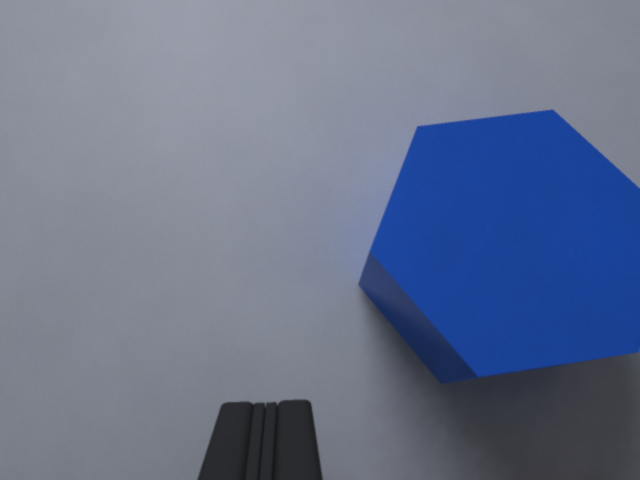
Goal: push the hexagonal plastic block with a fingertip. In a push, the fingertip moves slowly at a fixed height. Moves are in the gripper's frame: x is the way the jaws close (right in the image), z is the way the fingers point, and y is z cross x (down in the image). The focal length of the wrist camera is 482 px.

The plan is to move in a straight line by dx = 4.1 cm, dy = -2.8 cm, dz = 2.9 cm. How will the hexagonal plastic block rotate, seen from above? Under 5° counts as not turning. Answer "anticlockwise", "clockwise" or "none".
clockwise

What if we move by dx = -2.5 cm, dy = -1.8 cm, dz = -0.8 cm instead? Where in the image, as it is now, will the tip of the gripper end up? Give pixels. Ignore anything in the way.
(114, 412)

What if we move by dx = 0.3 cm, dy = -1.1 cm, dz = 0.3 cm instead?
(283, 390)
